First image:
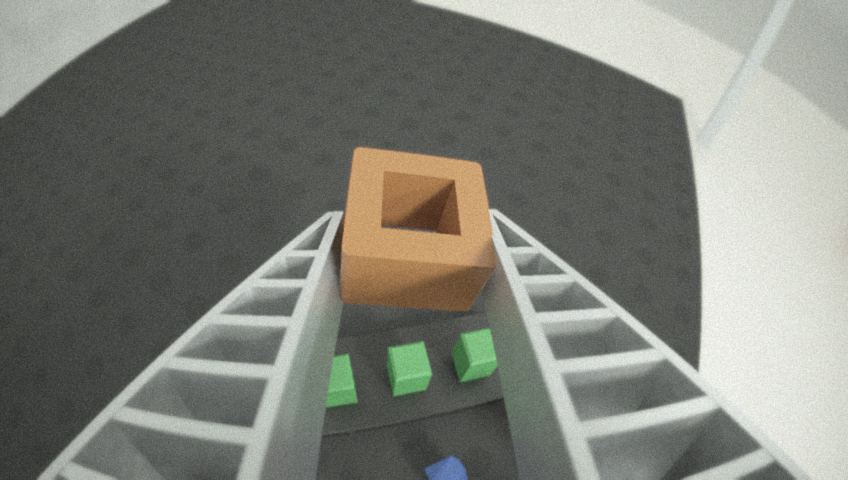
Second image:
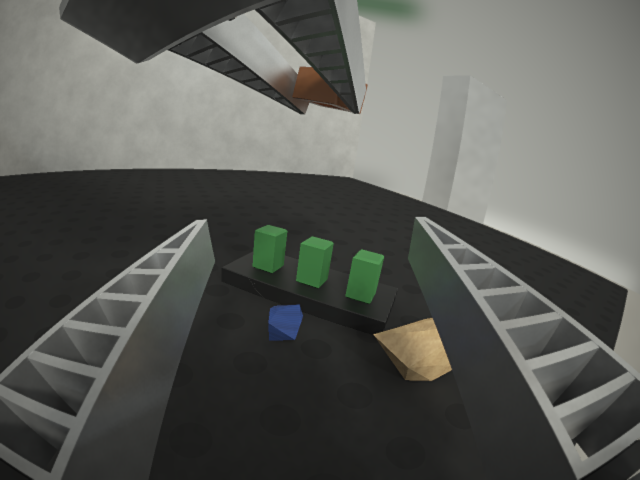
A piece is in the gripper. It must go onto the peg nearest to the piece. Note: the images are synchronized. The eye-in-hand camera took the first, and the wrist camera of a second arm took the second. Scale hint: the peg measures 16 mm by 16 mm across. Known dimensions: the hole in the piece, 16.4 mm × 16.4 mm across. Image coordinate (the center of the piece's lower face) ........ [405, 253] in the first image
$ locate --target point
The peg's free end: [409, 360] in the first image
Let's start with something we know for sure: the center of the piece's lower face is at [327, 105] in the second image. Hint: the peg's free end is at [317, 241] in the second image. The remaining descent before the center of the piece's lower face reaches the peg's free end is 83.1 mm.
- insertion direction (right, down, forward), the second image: [-0.14, 0.94, 0.32]
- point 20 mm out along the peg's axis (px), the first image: [413, 343]
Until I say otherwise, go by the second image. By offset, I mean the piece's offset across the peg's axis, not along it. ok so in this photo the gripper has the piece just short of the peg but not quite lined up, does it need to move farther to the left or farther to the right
farther to the right
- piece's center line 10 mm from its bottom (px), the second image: [330, 89]
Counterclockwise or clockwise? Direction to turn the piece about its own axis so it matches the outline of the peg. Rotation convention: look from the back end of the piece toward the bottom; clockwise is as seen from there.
counterclockwise
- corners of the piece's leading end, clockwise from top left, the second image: [290, 97], [335, 104], [361, 114], [320, 106]
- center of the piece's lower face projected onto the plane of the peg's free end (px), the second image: [308, 238]
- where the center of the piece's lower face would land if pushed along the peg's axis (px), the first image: [394, 362]
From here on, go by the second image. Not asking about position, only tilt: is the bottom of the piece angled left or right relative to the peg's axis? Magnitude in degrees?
left, 5°
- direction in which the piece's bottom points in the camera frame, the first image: [-0.20, 0.60, 0.78]
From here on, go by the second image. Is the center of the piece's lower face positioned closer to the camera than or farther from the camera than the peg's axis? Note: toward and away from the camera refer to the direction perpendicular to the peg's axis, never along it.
farther
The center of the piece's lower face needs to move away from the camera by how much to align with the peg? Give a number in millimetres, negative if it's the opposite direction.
-2.6
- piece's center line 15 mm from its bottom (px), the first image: [417, 214]
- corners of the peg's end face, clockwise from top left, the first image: [391, 348], [421, 343], [428, 371], [397, 377]
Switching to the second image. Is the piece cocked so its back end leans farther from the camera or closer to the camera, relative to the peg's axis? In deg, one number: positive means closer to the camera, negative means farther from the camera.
2
